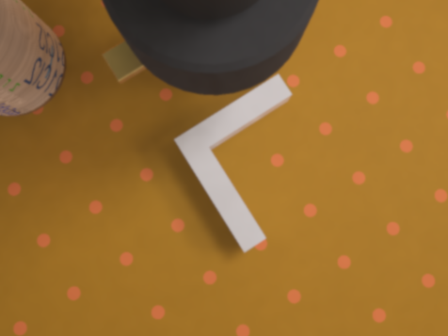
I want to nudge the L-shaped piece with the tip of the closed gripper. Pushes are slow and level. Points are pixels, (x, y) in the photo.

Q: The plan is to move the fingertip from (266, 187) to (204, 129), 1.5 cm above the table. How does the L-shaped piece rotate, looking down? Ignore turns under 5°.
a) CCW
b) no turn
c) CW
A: b
